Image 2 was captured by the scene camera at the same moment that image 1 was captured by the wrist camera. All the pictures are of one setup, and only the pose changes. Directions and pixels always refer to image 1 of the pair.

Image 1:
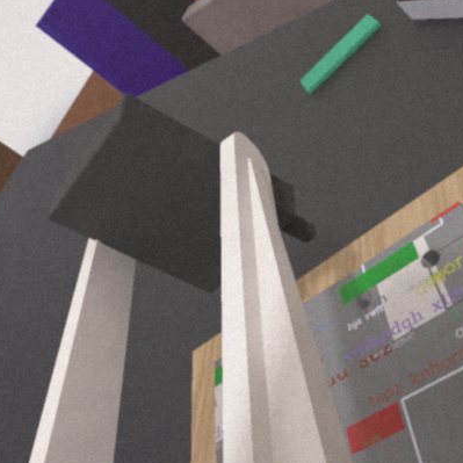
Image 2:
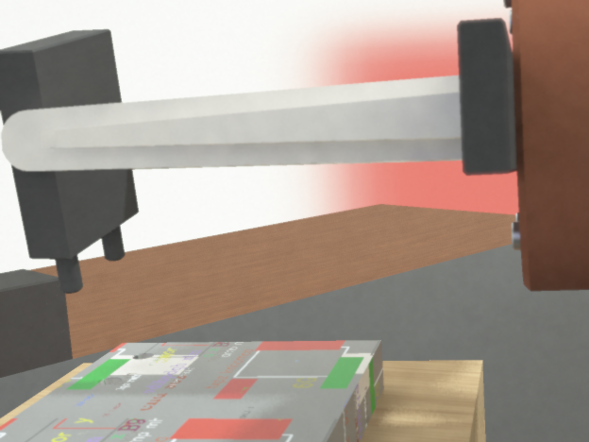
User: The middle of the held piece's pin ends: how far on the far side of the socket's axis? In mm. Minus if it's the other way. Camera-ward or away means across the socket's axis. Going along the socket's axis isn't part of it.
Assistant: 5.1
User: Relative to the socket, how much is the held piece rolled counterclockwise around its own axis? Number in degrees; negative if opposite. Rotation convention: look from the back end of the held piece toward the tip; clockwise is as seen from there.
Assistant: -4.3
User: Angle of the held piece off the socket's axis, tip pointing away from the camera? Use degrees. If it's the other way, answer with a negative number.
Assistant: -3.7
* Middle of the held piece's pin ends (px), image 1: [283, 258]

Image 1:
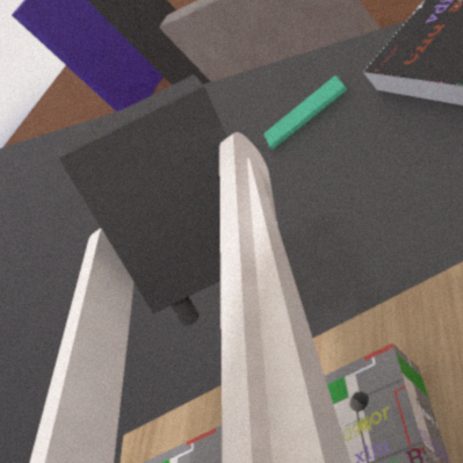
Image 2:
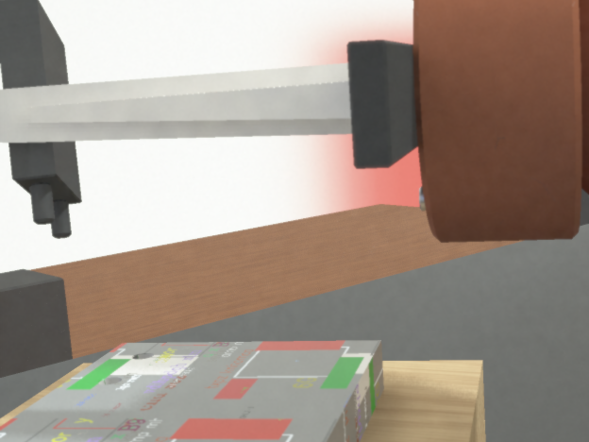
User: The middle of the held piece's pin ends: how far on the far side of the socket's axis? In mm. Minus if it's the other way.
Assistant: 11.6
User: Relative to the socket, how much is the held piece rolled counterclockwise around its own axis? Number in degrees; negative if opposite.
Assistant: 17.3
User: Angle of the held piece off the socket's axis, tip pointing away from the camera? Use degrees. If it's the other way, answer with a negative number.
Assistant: 3.2
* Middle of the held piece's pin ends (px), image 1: [228, 301]

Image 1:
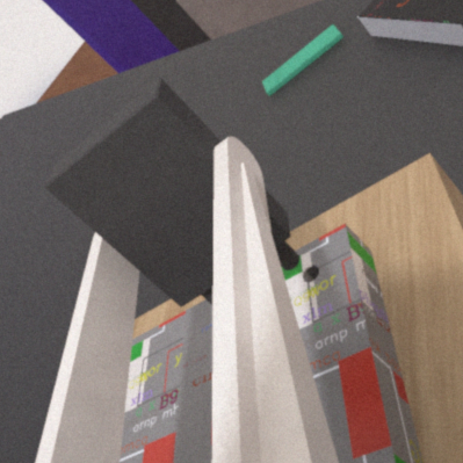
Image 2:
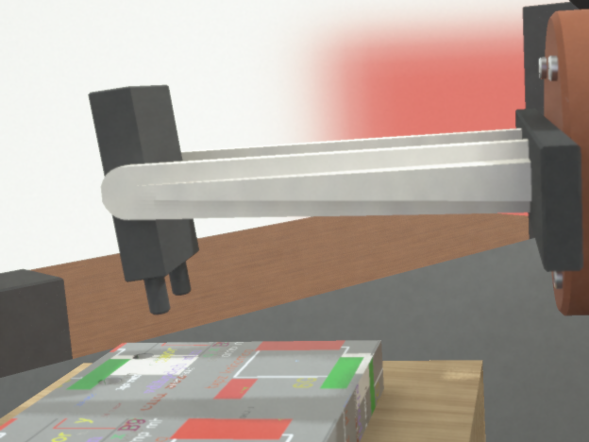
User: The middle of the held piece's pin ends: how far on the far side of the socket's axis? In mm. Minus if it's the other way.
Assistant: -11.2
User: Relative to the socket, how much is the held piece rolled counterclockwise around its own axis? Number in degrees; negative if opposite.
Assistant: 5.7
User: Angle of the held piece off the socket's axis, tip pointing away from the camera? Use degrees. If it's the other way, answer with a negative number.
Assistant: -4.8
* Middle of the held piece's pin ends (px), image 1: [259, 285]
